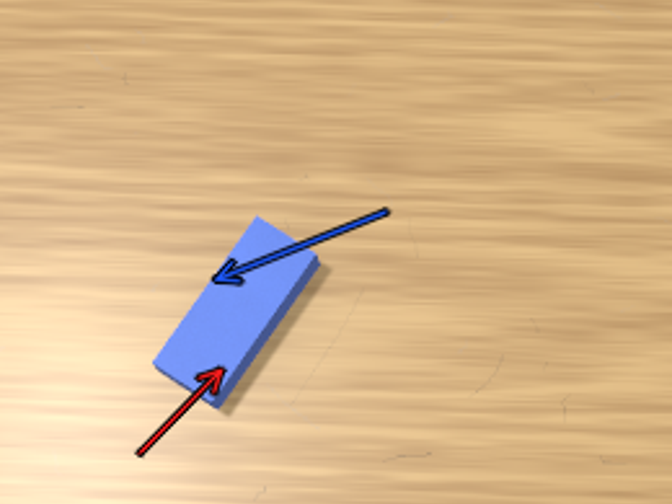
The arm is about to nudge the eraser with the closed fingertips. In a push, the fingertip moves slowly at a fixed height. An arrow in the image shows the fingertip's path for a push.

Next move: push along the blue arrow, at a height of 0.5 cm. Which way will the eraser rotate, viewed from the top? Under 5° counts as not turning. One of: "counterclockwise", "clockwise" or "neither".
counterclockwise
